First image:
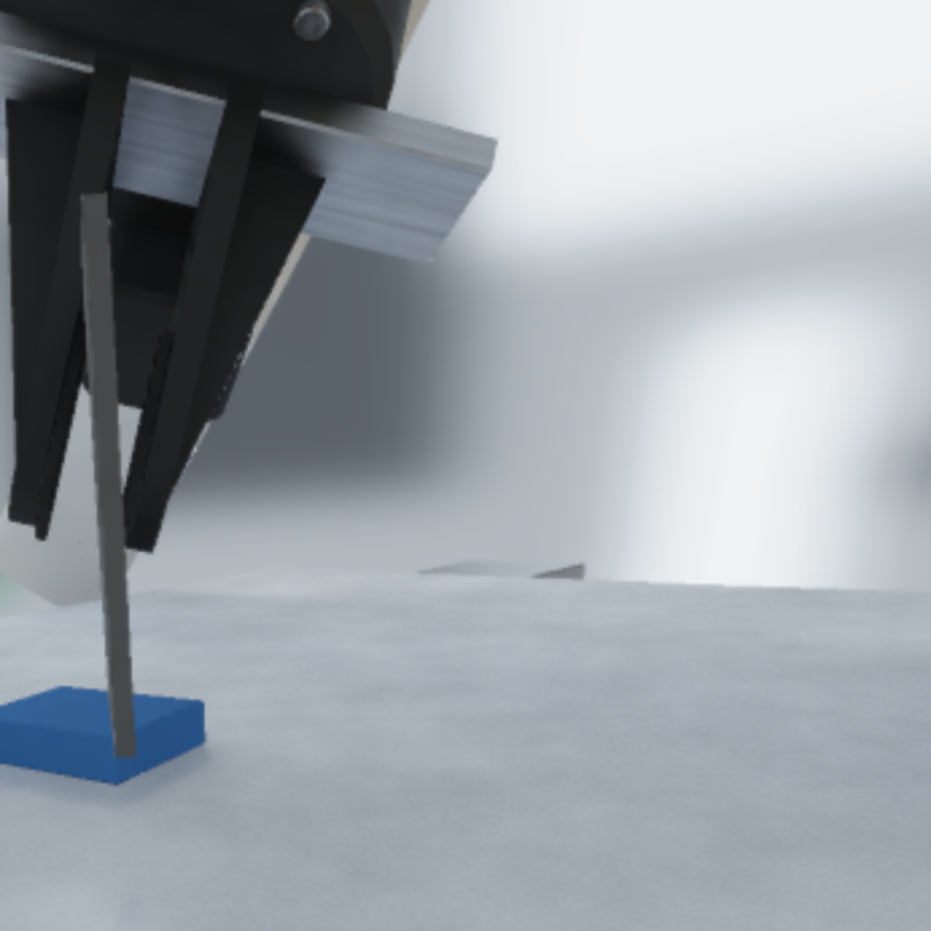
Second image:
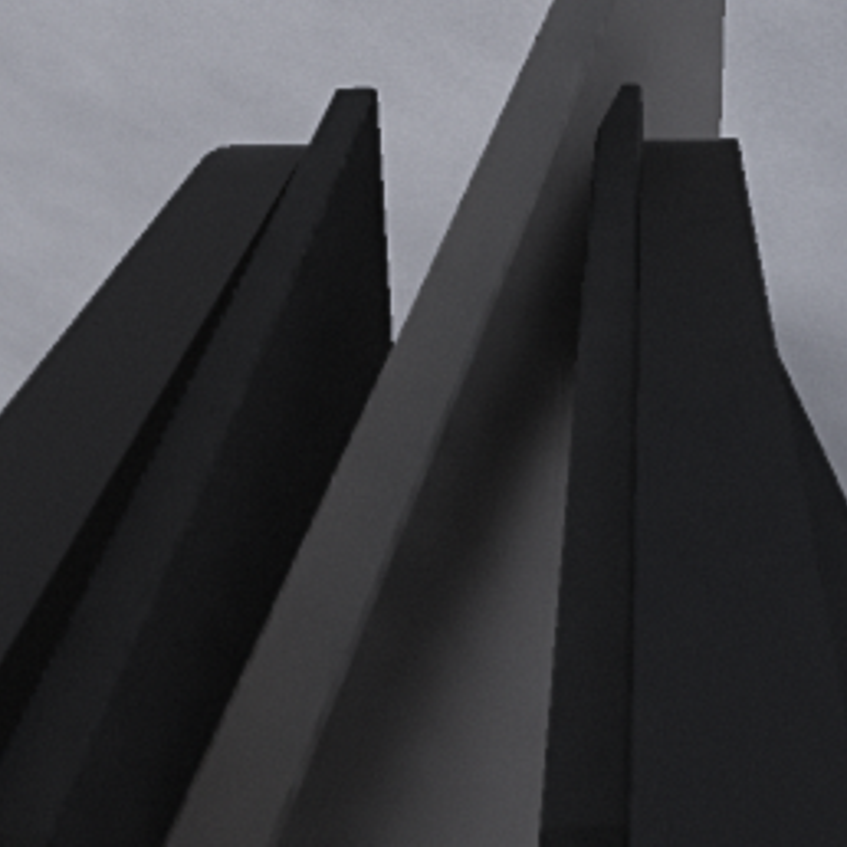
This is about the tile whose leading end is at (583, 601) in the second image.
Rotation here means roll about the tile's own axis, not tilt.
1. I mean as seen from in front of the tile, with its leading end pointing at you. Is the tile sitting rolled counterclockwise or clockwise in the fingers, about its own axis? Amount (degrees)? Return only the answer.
Counterclockwise, 17 degrees

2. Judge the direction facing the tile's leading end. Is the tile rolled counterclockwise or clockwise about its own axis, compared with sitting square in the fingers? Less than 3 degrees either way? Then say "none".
Counterclockwise

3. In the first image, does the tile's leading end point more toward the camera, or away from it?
Toward

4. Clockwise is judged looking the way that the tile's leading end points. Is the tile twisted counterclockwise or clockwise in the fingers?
Clockwise
